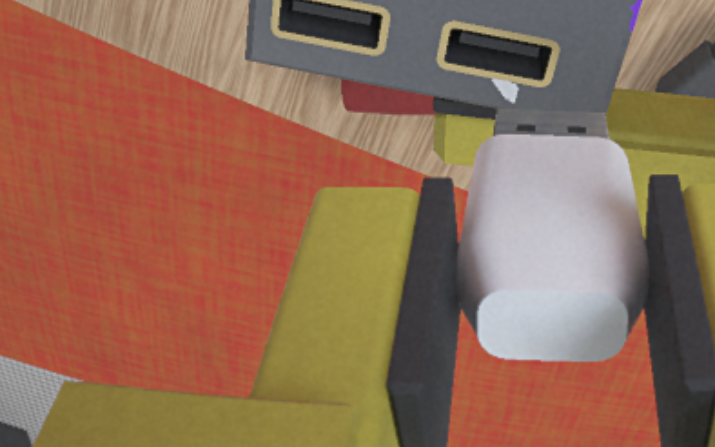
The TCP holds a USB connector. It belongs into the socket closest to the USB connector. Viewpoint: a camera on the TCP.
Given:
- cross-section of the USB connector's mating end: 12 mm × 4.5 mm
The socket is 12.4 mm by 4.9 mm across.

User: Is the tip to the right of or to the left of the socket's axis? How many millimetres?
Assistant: 6 mm right

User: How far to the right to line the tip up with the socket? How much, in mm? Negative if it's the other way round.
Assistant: -6

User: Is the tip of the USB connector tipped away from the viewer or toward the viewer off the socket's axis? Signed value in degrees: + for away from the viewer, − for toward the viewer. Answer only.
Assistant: 12.7

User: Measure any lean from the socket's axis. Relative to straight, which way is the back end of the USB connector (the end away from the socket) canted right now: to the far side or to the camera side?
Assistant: Camera side

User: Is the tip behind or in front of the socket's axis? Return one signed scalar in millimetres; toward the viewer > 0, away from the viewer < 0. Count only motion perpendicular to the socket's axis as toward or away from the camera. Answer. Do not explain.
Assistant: -3

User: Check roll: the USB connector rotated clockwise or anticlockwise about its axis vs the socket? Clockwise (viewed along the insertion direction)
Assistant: anticlockwise

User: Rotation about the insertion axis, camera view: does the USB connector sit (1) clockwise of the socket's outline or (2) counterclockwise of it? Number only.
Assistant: 2

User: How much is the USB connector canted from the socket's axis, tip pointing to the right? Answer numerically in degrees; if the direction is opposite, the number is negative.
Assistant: 1.6

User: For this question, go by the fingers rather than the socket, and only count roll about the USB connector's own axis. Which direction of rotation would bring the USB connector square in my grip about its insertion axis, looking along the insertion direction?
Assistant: Counterclockwise

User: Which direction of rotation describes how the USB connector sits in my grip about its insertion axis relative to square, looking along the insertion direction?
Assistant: Clockwise

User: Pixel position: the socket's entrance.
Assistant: [497, 54]

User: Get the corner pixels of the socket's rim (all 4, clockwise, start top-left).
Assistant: [450, 26], [553, 46], [543, 81], [443, 62]

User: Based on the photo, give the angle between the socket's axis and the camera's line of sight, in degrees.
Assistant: 29.4

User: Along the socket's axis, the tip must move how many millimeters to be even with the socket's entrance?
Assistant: 11 mm

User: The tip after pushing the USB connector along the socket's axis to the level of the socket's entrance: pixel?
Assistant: [547, 77]

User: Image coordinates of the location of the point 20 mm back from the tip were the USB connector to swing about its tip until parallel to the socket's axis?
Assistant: [556, 250]

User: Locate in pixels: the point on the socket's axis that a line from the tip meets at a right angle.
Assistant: [495, 105]
